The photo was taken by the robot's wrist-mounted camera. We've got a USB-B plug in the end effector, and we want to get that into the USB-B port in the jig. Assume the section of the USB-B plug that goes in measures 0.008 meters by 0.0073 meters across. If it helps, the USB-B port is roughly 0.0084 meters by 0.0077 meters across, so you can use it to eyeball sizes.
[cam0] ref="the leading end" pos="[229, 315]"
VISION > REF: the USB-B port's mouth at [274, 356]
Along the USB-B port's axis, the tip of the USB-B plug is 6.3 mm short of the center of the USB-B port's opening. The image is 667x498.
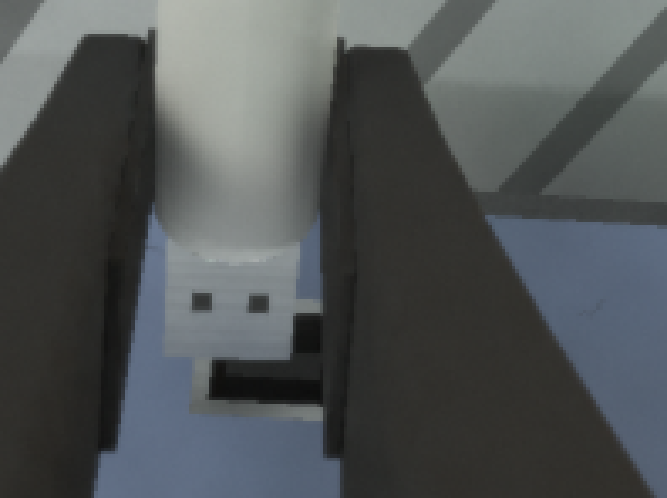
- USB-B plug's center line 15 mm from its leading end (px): [239, 155]
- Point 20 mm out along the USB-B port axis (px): [291, 149]
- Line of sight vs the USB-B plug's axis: 39°
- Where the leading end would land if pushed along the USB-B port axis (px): [225, 376]
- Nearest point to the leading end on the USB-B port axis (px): [279, 295]
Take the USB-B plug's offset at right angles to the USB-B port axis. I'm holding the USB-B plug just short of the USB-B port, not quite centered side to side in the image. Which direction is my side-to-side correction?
Rightward.
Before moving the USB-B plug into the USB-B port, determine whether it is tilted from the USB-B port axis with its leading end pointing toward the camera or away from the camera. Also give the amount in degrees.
0°
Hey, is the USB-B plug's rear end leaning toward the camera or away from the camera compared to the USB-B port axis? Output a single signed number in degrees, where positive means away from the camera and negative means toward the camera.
0
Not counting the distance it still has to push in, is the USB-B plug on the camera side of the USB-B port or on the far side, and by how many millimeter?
On the camera side, 1.8 mm.
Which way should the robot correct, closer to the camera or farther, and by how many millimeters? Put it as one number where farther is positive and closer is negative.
+1.8 mm
